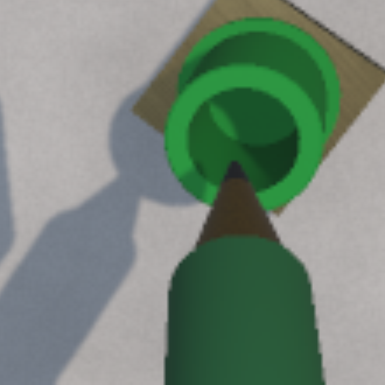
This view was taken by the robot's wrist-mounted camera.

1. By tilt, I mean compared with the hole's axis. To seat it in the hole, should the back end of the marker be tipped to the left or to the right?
left
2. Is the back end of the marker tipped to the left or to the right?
right
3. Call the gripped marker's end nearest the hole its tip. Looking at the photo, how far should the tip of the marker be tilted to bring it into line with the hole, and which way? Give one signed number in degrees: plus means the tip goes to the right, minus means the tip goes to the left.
6°
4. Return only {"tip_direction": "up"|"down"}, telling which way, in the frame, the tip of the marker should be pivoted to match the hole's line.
{"tip_direction": "down"}
